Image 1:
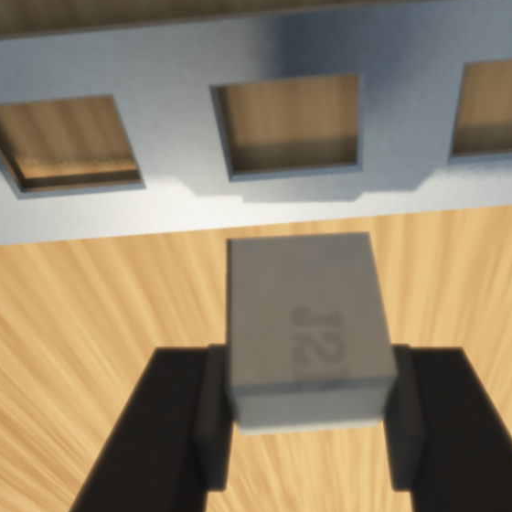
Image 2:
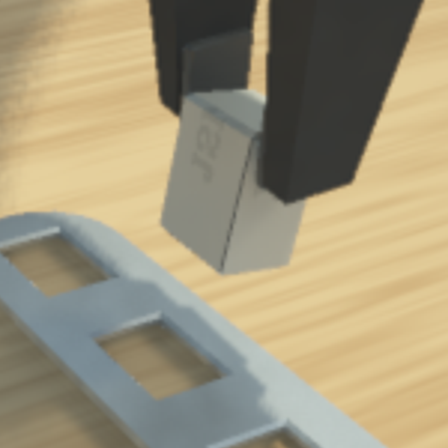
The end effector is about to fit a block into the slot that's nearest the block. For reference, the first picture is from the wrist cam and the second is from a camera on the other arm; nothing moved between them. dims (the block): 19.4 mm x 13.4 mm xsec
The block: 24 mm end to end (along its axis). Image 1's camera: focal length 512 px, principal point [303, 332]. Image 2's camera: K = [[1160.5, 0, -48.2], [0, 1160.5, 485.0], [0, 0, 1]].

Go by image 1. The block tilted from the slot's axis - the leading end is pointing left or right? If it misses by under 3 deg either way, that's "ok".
ok
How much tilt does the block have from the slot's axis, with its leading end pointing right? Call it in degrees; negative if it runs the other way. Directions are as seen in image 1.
-2.2
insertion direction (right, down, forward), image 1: [-0.04, -0.78, 0.63]
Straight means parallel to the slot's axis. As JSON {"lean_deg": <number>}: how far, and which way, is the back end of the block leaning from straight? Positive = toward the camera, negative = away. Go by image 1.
{"lean_deg": -6.2}
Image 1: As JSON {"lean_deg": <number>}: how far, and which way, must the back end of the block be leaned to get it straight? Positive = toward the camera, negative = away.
{"lean_deg": 6.2}
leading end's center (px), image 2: [221, 249]
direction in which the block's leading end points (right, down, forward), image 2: [-0.08, 0.80, 0.60]
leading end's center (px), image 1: [297, 262]
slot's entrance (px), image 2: [158, 353]
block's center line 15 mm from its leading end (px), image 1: [305, 349]
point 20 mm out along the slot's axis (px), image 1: [294, 213]
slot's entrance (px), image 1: [291, 131]
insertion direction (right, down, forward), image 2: [0.01, 0.75, 0.66]
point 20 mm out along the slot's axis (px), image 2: [172, 254]
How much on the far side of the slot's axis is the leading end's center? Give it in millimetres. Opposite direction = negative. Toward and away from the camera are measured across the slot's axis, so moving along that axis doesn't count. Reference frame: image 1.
10.1
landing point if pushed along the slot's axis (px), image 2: [206, 339]
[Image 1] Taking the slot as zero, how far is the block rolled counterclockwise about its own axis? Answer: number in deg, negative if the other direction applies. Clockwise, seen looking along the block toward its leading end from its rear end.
-4.1
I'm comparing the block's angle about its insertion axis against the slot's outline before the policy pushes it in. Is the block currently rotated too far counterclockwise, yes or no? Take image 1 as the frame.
No.
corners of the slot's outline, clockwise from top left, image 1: [214, 89], [359, 77], [358, 168], [233, 178]
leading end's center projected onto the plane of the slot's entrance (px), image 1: [294, 187]
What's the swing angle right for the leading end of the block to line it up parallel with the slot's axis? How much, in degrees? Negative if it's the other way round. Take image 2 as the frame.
3.6
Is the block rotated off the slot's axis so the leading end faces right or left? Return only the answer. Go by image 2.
left
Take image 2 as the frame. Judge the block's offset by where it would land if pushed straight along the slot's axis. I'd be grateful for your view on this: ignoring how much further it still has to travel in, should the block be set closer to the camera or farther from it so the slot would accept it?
closer
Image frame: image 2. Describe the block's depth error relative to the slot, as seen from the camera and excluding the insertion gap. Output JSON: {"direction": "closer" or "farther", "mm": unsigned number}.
{"direction": "farther", "mm": 6.3}
